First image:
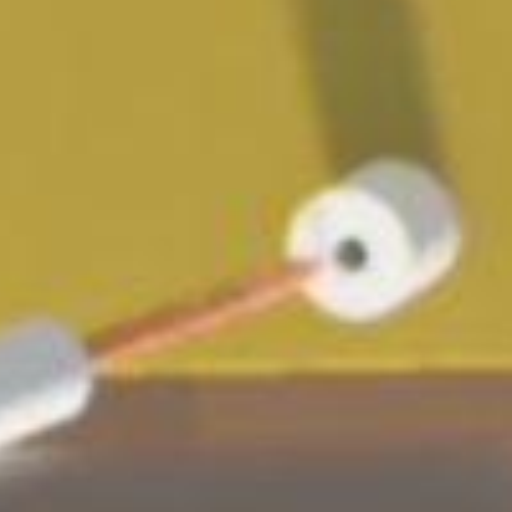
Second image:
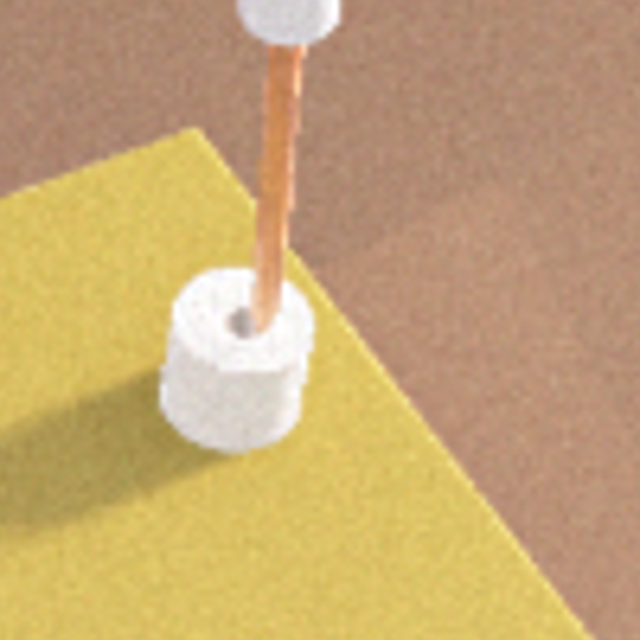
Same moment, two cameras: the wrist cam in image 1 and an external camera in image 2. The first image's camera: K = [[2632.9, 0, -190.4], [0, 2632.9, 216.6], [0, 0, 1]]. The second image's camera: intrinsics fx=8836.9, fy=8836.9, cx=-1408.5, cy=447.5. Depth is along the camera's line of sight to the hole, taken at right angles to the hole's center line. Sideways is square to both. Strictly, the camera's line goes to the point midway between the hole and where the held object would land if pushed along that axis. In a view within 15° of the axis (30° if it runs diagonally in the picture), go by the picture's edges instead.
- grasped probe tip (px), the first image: (325, 261)
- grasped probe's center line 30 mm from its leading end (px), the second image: (286, 50)

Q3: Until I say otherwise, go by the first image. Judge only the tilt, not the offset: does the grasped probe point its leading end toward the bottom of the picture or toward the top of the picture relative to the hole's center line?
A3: down

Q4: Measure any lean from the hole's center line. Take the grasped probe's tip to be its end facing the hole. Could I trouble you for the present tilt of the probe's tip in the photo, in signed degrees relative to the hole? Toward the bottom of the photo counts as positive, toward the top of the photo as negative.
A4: +6°
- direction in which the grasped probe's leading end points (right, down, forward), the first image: [0.63, -0.17, 0.75]
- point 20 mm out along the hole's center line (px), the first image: (212, 342)
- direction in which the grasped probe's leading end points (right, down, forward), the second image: [0.10, 0.59, 0.80]
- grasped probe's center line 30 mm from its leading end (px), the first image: (86, 352)
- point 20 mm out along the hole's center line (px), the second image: (279, 115)
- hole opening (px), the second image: (243, 320)
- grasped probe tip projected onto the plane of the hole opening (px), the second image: (262, 337)
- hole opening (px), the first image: (349, 254)
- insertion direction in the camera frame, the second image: [0.02, 0.65, 0.76]
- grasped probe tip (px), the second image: (262, 335)

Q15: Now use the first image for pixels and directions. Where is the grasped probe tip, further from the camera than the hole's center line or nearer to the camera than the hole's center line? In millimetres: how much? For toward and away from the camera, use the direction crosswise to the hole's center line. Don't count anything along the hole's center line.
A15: further, 2 mm

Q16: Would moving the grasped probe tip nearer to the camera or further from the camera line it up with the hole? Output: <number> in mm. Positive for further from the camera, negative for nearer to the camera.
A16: -2
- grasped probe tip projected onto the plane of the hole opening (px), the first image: (326, 260)

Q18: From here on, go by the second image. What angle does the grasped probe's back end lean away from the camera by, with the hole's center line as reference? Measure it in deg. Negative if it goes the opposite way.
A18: -5
